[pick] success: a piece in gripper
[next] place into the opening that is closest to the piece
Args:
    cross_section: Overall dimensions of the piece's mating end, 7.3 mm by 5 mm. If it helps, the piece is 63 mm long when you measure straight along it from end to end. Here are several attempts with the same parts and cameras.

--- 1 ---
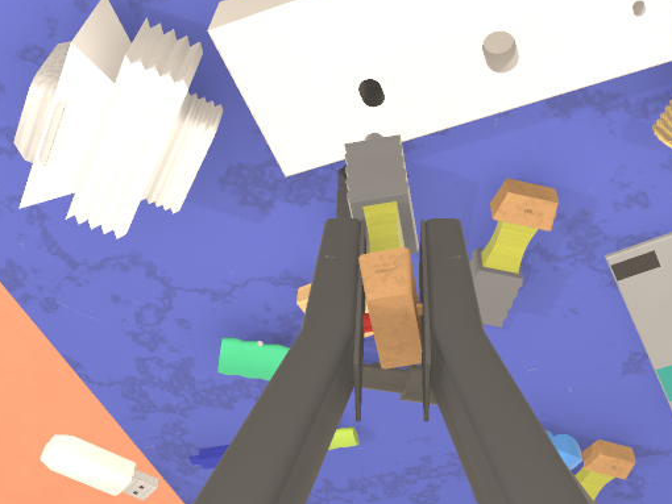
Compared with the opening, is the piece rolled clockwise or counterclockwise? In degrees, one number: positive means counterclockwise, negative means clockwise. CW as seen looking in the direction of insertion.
-11
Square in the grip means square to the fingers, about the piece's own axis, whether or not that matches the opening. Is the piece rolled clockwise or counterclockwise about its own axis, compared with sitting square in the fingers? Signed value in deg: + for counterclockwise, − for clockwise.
9
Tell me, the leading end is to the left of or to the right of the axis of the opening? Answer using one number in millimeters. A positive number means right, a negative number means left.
1
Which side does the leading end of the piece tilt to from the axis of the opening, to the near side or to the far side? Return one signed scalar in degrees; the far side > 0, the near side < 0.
3
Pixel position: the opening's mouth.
[371, 93]
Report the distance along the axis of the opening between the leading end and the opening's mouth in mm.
29 mm

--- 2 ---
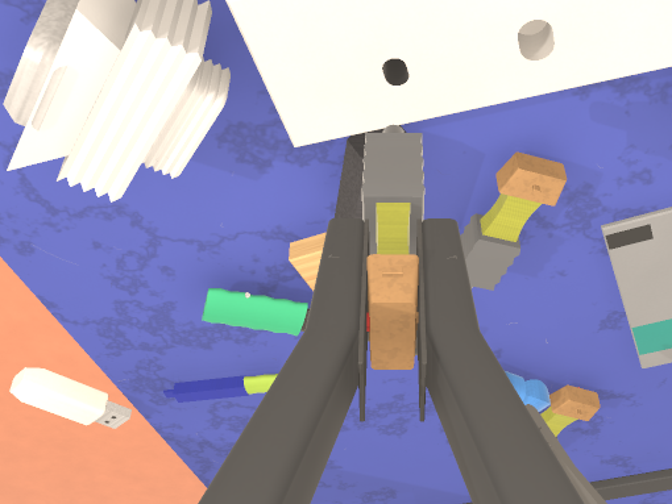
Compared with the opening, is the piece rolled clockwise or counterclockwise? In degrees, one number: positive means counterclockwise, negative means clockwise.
-15
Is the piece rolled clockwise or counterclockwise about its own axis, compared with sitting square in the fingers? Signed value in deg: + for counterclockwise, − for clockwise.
0
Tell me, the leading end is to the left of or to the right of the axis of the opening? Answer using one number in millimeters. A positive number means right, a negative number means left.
-1
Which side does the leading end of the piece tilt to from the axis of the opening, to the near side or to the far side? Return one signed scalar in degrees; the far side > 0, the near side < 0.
9
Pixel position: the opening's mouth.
[395, 72]
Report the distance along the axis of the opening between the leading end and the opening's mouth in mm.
22 mm

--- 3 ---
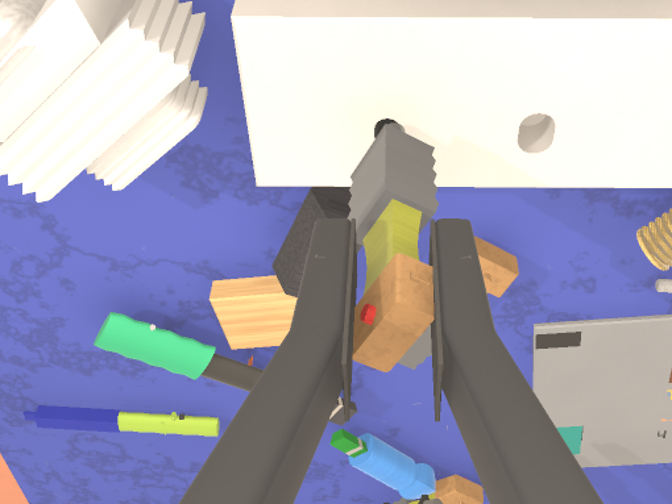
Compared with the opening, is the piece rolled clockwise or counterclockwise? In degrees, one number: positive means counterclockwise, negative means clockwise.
-30
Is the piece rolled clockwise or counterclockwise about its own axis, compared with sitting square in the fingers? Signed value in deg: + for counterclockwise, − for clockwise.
-30
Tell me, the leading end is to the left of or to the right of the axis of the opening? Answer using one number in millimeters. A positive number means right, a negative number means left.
1
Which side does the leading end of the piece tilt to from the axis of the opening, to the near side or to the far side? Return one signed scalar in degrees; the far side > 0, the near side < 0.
5
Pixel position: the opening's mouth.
[387, 133]
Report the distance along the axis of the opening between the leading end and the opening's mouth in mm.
3 mm

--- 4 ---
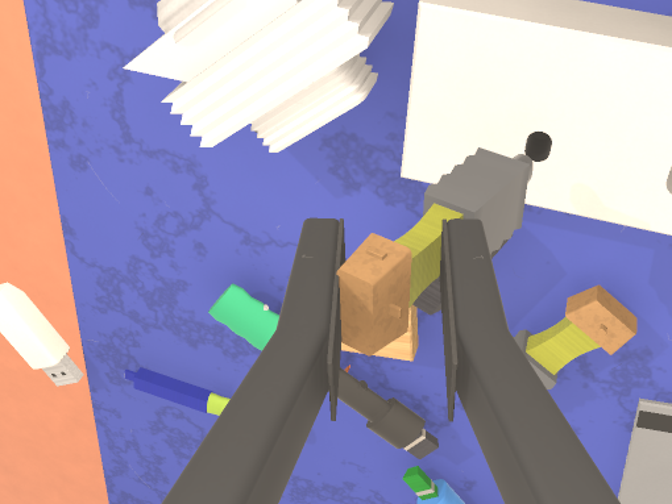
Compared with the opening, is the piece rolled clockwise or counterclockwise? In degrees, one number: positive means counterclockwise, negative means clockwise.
4
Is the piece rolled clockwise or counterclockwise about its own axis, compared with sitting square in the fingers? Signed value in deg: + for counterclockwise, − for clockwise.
-2
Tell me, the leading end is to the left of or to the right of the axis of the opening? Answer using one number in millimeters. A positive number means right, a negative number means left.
-2
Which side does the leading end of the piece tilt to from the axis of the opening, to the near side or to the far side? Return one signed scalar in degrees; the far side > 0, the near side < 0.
1
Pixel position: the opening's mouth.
[538, 146]
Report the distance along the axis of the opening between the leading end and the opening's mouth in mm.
12 mm

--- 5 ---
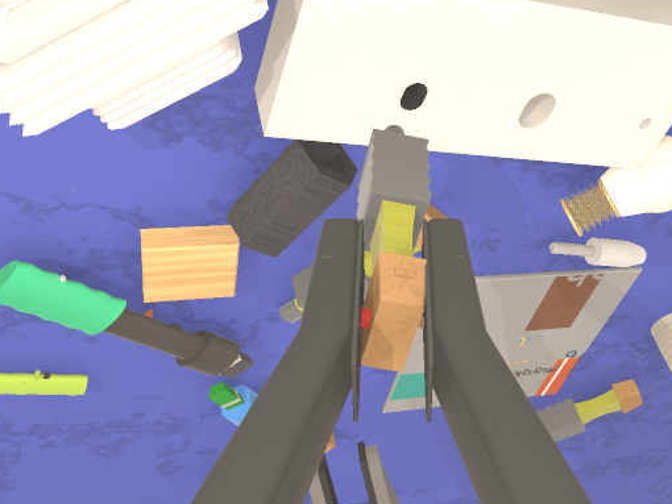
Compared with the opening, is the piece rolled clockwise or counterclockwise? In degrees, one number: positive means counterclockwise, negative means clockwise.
5
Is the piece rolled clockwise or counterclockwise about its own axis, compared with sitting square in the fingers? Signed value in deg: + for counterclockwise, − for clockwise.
-13
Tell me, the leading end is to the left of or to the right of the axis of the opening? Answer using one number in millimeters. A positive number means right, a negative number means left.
-8
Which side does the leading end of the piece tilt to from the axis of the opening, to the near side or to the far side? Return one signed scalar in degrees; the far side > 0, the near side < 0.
15
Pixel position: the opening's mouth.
[413, 96]
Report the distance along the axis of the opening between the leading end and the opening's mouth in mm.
11 mm

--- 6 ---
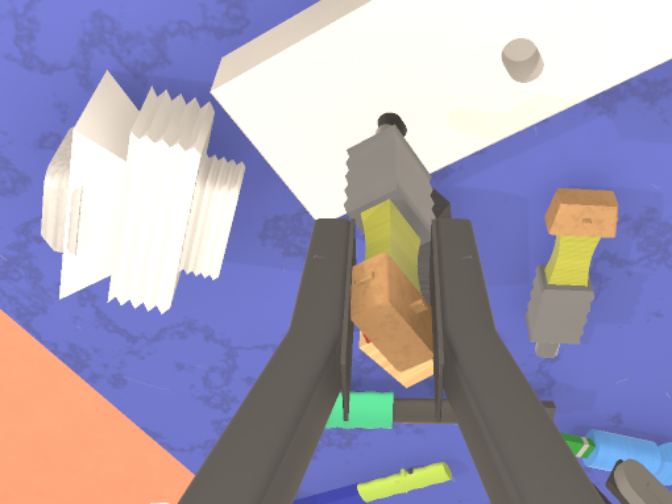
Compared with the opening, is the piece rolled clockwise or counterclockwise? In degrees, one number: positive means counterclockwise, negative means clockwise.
1
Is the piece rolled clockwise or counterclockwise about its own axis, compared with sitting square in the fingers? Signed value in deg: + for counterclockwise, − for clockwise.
31
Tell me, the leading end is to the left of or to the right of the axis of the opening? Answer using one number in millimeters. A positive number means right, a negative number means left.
-1
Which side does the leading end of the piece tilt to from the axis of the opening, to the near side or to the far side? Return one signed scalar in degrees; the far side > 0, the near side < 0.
0
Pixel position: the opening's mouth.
[392, 126]
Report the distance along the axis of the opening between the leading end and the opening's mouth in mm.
11 mm

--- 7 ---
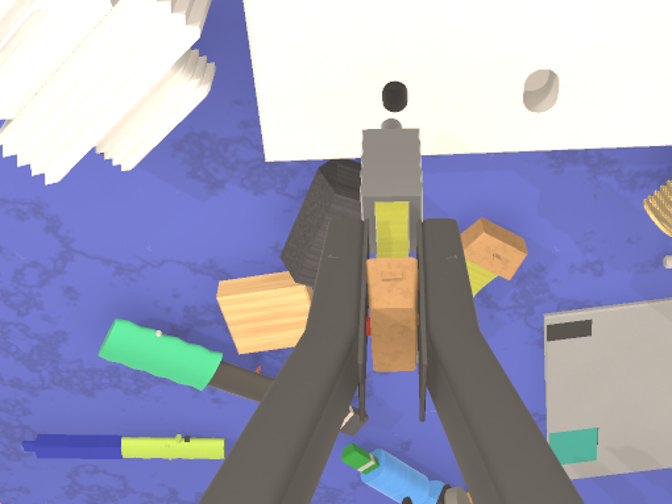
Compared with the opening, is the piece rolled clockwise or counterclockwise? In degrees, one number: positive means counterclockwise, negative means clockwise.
0
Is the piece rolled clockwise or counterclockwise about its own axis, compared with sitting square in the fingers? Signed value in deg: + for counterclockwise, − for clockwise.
2
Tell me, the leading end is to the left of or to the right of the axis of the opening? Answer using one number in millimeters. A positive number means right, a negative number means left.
-2
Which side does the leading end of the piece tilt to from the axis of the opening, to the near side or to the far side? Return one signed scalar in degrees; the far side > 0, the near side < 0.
-2
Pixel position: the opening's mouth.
[395, 96]
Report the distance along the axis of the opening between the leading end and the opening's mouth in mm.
10 mm

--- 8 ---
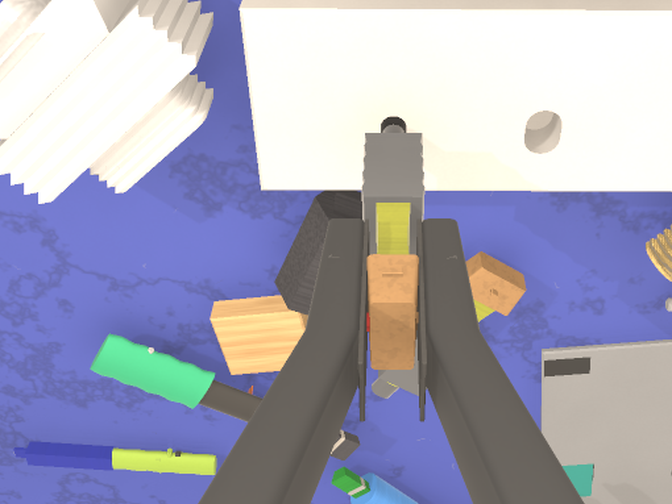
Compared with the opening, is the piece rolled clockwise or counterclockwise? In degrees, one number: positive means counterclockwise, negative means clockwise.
0
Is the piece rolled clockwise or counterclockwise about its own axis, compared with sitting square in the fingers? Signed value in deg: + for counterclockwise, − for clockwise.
0
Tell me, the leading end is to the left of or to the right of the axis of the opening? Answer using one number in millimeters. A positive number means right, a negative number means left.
0
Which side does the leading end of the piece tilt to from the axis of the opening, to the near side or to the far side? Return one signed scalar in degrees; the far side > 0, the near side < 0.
0
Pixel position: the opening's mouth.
[393, 131]
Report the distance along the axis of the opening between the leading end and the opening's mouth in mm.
3 mm
